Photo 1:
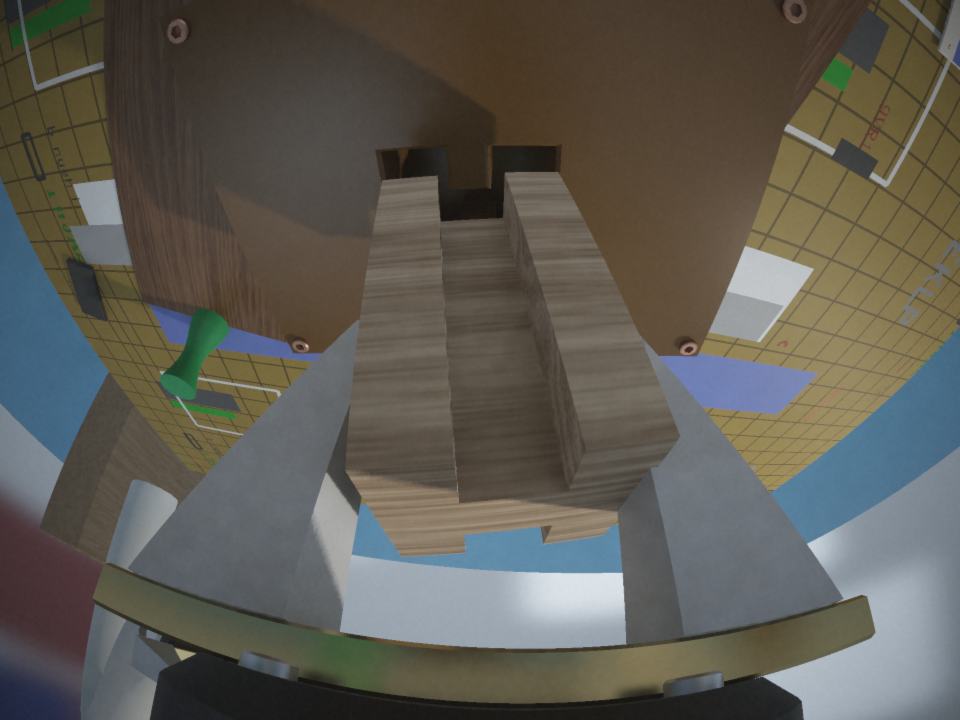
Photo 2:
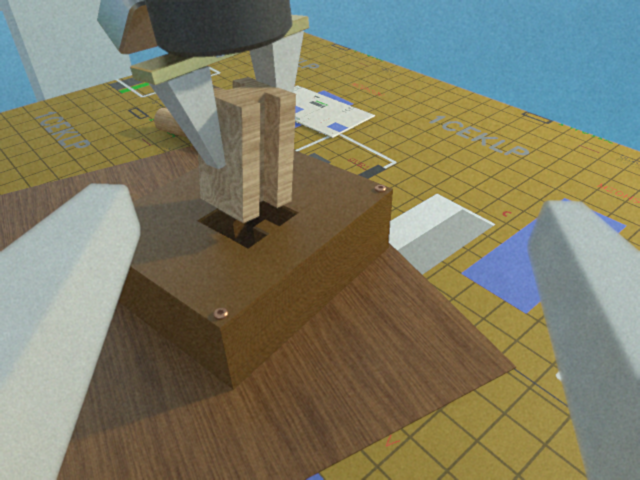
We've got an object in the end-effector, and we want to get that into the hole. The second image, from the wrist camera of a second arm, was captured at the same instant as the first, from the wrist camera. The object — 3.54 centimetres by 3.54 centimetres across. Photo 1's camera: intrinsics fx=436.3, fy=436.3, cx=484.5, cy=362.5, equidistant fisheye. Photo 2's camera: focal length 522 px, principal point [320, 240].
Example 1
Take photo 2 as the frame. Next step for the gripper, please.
Swing the object's back end 7° to the left and 5° nearer to the camera, pivoting on its leading end. Twist it 3° anticlockwise, as seen from its back end. Then push it straight in.
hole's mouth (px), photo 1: [471, 221]
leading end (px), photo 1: [472, 244]
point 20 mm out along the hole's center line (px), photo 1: [465, 272]
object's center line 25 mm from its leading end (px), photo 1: [483, 324]
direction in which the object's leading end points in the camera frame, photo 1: [-0.10, -0.77, 0.63]
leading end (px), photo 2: [246, 199]
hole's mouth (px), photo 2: [248, 216]
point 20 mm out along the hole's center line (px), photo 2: [244, 187]
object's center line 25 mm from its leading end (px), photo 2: [246, 158]
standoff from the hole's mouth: 10.9 mm
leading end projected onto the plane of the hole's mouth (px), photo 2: [248, 215]
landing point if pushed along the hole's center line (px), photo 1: [475, 219]
